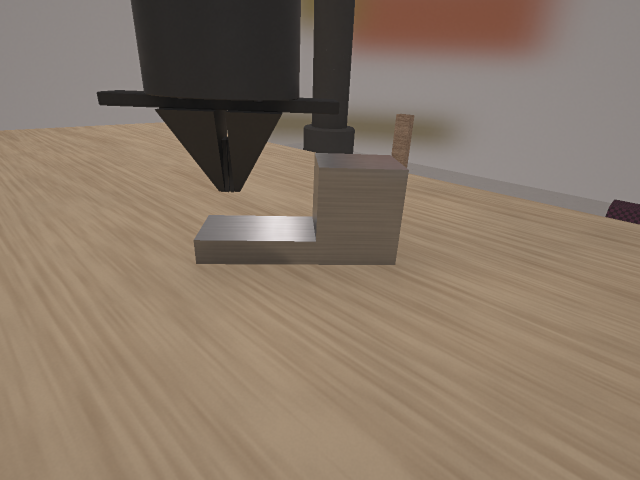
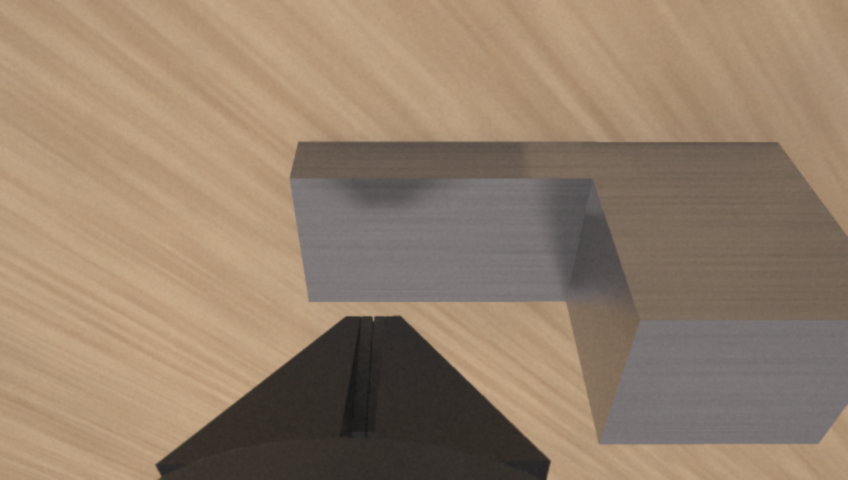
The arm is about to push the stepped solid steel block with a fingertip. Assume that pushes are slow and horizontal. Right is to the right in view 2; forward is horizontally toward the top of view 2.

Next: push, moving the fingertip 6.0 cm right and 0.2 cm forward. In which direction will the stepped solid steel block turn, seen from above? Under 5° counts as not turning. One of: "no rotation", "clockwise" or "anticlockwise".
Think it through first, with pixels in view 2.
The push goes from (374, 328) to (663, 320).
In view 2, it goes mostly right.
The center of mass is at (619, 267). Projected to the push's height, it's at (636, 319).
The push's line passes through the center of mass.
Pushing right, through the center of mass, slides it with almost no turn.
Answer: no rotation

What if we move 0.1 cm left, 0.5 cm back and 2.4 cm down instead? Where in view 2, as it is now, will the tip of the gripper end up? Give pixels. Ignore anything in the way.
(377, 265)
